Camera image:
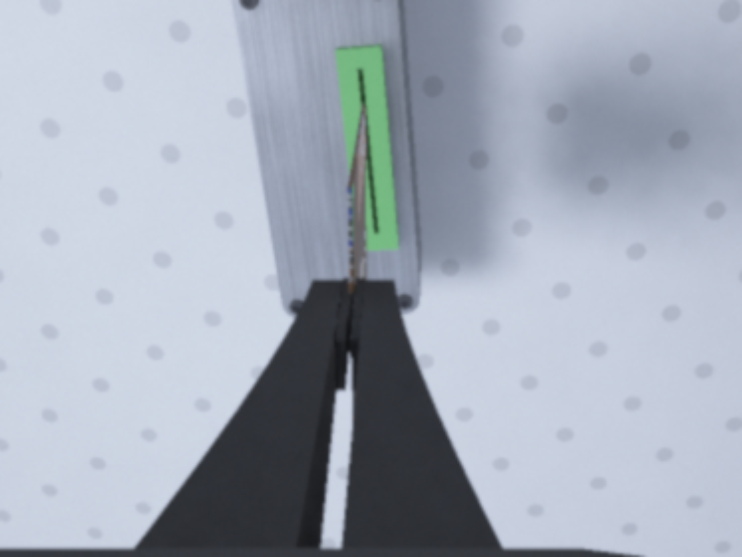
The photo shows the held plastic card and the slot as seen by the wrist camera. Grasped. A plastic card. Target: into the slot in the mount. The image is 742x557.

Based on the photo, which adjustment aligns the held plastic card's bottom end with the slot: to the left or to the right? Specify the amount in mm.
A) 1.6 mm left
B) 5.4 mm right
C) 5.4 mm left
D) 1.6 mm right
A

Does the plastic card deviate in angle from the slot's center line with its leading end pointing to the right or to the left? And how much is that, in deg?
Left, 2°

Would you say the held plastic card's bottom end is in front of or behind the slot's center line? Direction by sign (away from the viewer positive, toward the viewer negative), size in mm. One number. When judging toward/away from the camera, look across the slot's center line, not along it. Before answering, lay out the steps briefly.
Leading end at (364, 195), slot at (368, 155)
Gap along the axis ≈ 24.7 mm
Pushed straight in, it lands at (370, 168)
Its miss has a component of 12.1 px away from the viewer
Scale that way ≈ 2.97 px/mm
Offset = 12.1 / 2.97 = 4.1 mm
Final answer: 4.1

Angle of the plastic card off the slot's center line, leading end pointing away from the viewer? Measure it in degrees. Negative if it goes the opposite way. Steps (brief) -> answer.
If it were straight, the plastic card would be seen about 21° from end-on
It's seen about 17° from end-on
Its tail end leans 21 - 17 = 4° toward the viewer, so its leading end points away from the viewer
Final answer: 4

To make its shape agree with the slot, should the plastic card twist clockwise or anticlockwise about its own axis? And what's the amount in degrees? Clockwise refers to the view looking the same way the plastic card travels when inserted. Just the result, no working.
Anticlockwise, 5°

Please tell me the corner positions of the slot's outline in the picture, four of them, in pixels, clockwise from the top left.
(357, 71), (363, 70), (378, 232), (373, 232)

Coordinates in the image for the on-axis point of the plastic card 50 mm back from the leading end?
(358, 256)

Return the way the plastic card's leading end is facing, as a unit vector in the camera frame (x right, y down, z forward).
[0.00, -0.39, 0.92]

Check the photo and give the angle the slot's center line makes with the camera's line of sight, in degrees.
19°

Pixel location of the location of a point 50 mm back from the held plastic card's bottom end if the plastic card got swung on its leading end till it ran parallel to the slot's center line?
(347, 271)
